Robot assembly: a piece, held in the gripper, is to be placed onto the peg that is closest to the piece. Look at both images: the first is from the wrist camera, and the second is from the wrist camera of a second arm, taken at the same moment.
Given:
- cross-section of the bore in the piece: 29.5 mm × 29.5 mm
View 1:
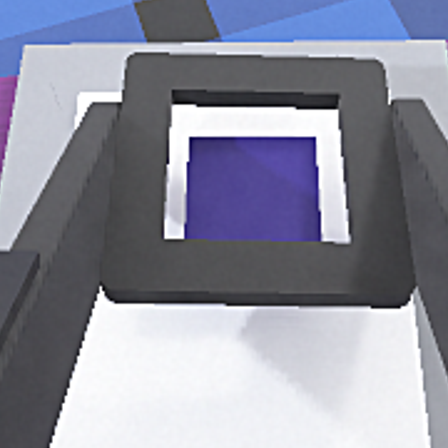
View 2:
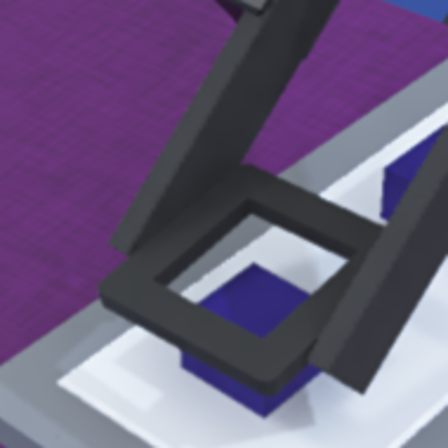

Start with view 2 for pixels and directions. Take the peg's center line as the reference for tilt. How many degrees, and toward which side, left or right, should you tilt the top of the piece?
7.5 degrees, right
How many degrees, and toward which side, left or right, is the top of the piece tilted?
7.5 degrees, left
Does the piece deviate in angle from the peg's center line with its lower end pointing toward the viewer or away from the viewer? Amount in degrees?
3.3° away
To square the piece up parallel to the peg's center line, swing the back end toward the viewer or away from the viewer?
away
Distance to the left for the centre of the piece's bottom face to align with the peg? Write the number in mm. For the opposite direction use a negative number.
0
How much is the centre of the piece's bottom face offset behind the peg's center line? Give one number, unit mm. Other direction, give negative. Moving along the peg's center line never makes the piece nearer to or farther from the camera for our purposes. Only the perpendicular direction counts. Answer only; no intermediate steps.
1
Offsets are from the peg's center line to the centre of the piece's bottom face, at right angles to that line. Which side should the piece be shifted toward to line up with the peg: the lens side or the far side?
the lens side
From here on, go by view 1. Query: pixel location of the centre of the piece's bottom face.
(256, 176)
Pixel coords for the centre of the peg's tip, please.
(252, 194)
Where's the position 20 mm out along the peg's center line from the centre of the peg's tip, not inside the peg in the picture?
(251, 138)
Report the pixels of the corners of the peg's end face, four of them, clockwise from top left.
(188, 136), (316, 135), (323, 257), (183, 258)
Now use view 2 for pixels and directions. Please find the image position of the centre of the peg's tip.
(258, 312)
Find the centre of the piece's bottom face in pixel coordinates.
(258, 281)
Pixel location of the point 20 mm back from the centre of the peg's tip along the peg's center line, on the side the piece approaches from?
(259, 235)
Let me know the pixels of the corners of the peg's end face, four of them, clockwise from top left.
(178, 316), (253, 261), (339, 309), (264, 368)
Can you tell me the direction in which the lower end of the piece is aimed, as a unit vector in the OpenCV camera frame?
[0.10, 0.64, 0.76]
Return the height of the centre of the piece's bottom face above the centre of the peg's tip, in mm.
8
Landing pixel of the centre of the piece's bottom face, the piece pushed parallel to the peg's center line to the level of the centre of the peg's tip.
(258, 310)
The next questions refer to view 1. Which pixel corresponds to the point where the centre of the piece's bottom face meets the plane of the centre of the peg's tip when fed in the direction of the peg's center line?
(256, 196)
